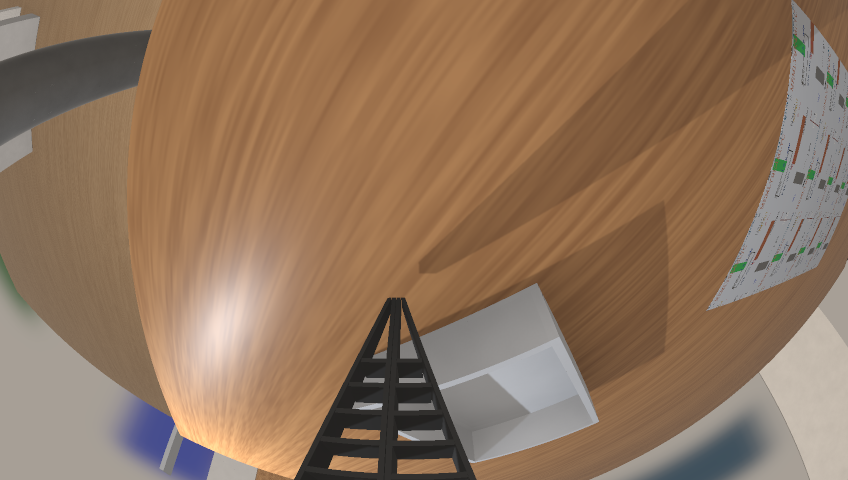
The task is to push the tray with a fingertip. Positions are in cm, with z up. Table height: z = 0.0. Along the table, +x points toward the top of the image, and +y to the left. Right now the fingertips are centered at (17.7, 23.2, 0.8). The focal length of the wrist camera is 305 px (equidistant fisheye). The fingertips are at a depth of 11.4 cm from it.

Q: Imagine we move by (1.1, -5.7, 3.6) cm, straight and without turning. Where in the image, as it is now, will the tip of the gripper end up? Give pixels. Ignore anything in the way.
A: (580, 353)

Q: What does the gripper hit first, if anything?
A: Nothing

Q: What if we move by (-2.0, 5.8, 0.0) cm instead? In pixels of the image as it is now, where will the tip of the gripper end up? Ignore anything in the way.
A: (274, 329)

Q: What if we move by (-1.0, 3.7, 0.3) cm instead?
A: (308, 323)

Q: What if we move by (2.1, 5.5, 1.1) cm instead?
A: (236, 277)
